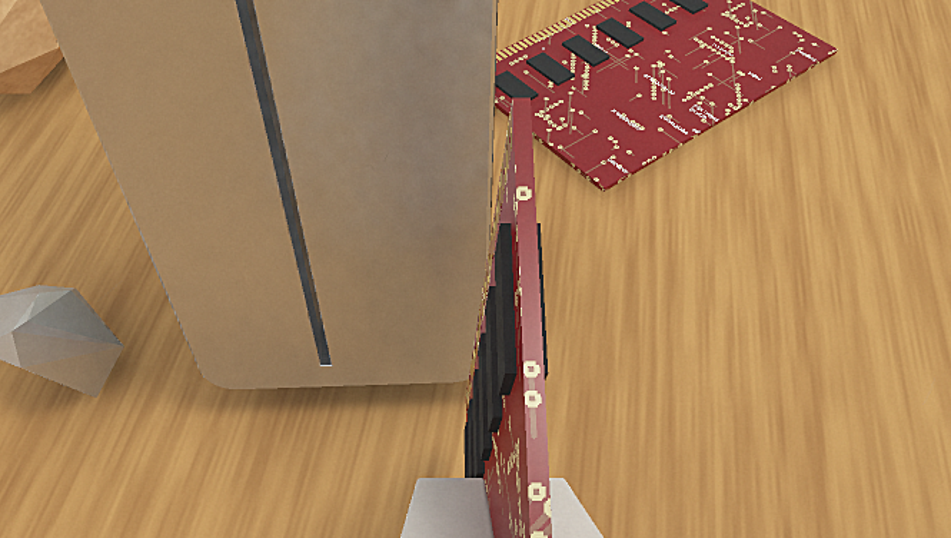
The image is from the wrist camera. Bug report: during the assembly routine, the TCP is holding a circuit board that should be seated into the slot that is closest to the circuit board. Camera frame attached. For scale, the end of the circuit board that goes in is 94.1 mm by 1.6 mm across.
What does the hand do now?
Swing the circuit board's tail end 17° toward the viewer, pivoting on its leading end. Twist it 2° anticlockwise, as seen from its tail end. Shift the circuit board 30 mm to the left and 7 mm away from the viewer. Then guide it straight in.

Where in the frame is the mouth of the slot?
[287, 196]

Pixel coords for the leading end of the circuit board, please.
[486, 301]

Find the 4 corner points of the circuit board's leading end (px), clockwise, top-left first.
[509, 112], [527, 112], [474, 392], [466, 392]

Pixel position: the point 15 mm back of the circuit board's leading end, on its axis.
[488, 406]

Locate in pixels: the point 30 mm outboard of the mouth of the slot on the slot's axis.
[270, 347]

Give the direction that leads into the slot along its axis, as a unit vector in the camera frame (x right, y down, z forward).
[-0.01, -0.80, 0.60]

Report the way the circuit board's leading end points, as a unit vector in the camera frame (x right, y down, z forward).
[0.00, -0.94, 0.35]

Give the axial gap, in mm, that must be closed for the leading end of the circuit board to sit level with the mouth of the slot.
26 mm

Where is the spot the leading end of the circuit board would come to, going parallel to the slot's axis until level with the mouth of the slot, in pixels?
[476, 172]

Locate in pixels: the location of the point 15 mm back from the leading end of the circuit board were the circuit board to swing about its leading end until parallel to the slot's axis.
[492, 392]
